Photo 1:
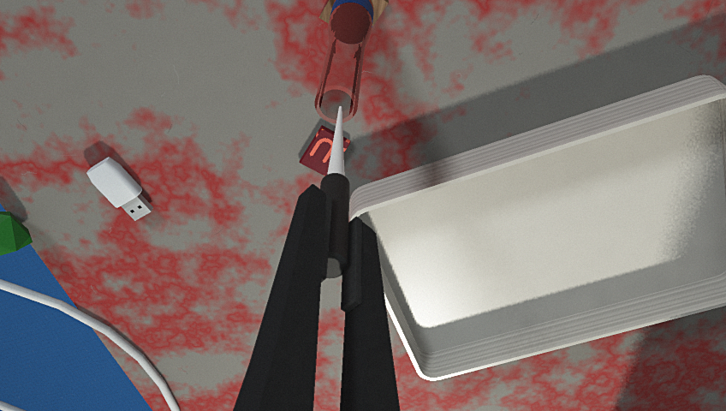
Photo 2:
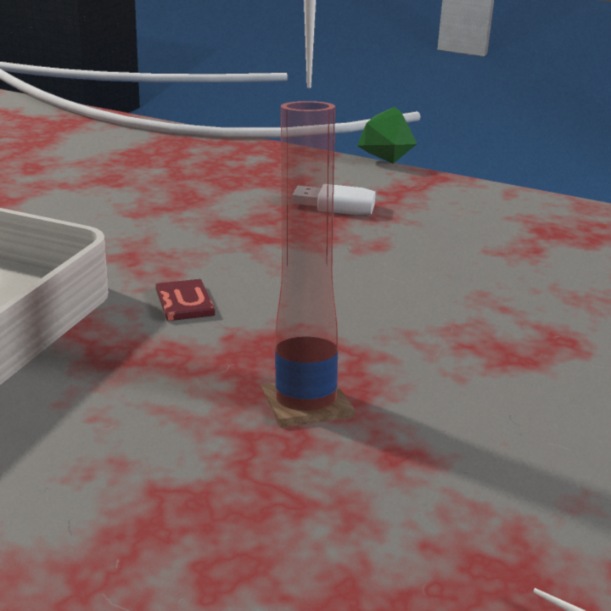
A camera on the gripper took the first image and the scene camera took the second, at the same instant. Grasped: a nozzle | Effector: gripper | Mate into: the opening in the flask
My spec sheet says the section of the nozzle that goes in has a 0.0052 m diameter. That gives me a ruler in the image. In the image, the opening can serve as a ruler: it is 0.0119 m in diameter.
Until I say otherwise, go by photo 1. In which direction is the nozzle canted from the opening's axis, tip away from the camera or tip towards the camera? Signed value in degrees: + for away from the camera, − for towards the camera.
3
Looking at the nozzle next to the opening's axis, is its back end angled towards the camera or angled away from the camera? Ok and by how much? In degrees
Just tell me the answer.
towards, 3°
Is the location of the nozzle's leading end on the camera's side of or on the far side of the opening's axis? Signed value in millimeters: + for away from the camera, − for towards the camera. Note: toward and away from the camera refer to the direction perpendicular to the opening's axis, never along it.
-2.4
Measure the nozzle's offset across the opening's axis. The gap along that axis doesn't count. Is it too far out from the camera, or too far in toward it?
Too far in toward the camera, 2.4 mm.
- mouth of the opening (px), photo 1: x=336, y=104
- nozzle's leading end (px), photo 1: x=340, y=107
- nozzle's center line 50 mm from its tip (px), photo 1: x=334, y=190
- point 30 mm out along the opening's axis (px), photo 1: x=327, y=152
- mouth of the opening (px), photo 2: x=308, y=106
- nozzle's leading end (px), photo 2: x=309, y=87
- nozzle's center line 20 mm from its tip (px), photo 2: x=309, y=11
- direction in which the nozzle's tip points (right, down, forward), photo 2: [-0.01, 0.90, 0.44]
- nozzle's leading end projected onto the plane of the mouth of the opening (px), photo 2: x=308, y=107
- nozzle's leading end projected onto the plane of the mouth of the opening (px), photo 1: x=341, y=99
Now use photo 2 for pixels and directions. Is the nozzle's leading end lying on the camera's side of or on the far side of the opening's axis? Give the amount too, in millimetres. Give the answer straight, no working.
camera's side, 2.9 mm
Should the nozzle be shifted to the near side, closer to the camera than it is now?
No
